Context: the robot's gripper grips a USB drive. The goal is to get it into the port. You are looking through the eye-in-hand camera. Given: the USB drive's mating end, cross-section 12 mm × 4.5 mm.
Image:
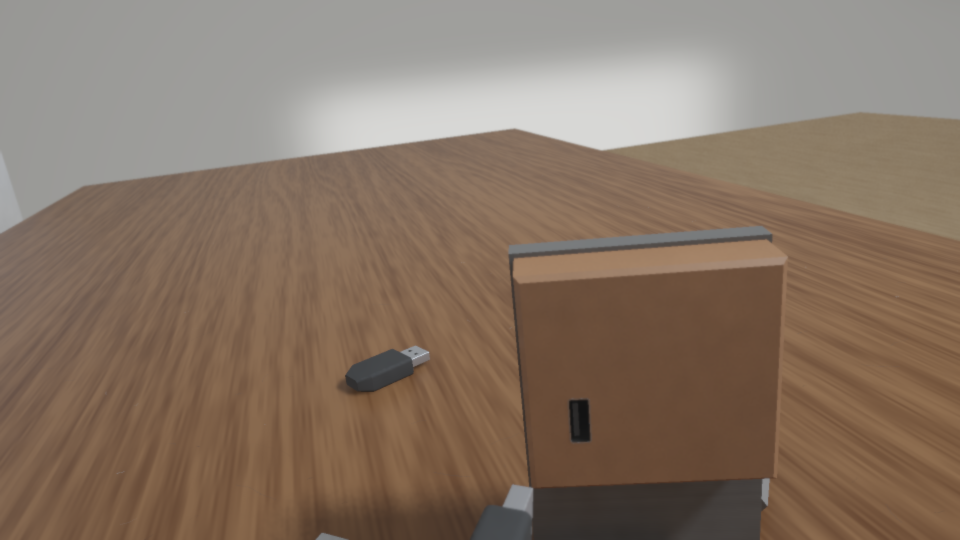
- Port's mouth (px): (579, 421)
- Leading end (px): (521, 511)
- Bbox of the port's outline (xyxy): [568, 399, 590, 442]
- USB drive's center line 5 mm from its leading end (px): (516, 525)
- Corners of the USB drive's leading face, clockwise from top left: (511, 483), (533, 487), (531, 538), (510, 533)
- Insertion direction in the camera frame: [0.06, -0.32, 0.95]
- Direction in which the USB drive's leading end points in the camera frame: [0.28, -0.25, 0.93]
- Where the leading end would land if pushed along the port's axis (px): (522, 417)
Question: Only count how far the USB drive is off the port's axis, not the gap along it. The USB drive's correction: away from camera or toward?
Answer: Away from the camera.
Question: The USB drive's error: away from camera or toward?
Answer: Toward the camera.
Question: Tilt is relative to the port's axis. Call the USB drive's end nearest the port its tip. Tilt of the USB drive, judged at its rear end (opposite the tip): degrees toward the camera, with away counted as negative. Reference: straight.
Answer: 5°
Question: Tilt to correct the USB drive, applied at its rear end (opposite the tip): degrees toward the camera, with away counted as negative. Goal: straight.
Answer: -5°
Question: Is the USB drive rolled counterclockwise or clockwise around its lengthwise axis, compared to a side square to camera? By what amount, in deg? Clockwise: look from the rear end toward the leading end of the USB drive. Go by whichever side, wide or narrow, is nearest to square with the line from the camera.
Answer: 17° counterclockwise
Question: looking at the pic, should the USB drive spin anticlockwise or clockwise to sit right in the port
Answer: anticlockwise
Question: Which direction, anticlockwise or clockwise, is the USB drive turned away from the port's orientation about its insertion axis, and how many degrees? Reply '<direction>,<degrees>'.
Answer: clockwise,5
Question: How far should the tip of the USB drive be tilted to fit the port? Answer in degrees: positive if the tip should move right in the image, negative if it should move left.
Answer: -12°
